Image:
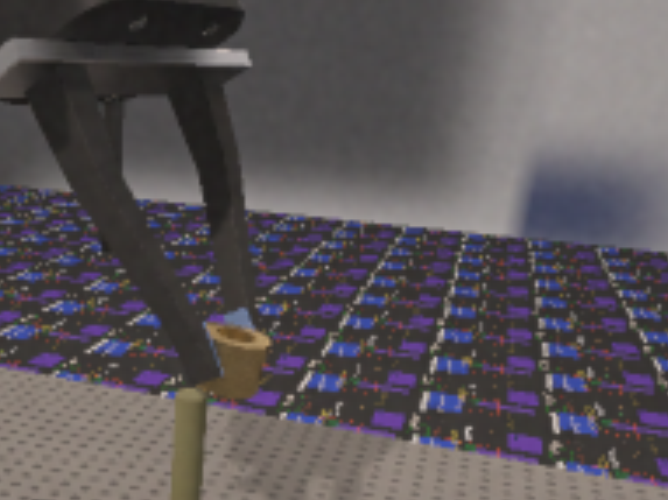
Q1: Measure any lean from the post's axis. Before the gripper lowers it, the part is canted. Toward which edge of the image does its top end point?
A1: Right
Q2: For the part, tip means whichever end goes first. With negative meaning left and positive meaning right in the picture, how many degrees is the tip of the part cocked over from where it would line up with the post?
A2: -8.5°
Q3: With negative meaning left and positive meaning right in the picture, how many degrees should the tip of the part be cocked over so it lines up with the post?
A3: 8.5°
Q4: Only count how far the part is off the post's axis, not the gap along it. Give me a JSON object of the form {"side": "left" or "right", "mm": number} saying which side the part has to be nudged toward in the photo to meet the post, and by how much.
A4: {"side": "left", "mm": 10}
